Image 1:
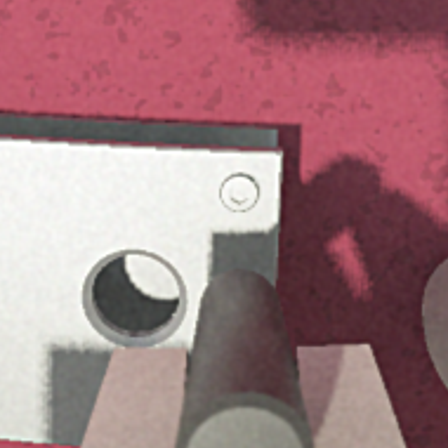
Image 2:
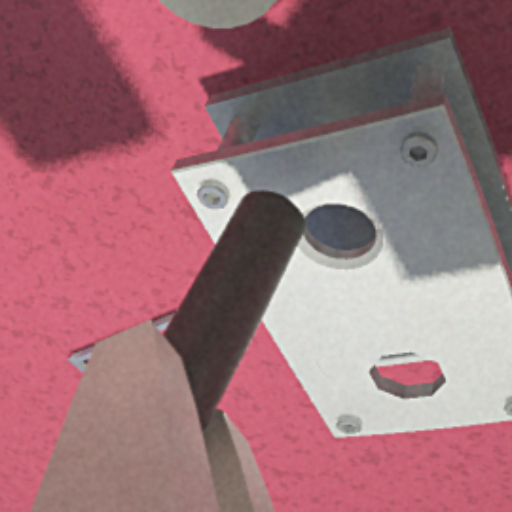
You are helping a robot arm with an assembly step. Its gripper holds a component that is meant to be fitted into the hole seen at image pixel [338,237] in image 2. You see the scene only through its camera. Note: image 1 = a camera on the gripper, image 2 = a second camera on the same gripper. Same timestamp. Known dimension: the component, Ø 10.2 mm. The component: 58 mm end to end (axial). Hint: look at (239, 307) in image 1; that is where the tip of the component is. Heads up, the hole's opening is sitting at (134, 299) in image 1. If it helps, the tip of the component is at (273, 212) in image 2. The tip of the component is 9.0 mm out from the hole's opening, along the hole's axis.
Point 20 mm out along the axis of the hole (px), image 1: (117, 352)
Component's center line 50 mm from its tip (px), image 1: (243, 427)
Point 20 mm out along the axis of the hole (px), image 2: (312, 332)
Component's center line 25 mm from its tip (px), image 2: (202, 346)
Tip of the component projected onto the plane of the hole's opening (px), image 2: (287, 173)
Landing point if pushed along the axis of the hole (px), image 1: (239, 285)
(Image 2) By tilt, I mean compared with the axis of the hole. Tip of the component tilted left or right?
Right
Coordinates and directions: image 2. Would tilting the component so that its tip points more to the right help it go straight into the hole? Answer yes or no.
no
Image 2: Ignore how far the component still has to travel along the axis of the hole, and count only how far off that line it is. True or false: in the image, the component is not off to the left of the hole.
False
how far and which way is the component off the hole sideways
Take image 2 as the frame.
10.3 mm left
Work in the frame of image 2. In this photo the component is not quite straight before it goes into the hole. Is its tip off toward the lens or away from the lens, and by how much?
Toward the lens, 4°
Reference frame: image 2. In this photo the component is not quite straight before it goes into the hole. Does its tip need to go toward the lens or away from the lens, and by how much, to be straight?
Away from the lens, 4°
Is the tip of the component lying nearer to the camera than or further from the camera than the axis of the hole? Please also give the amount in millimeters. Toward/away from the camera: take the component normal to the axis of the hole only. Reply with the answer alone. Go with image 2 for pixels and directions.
Nearer, 10.0 mm
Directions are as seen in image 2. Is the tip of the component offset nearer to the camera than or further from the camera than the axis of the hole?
Nearer
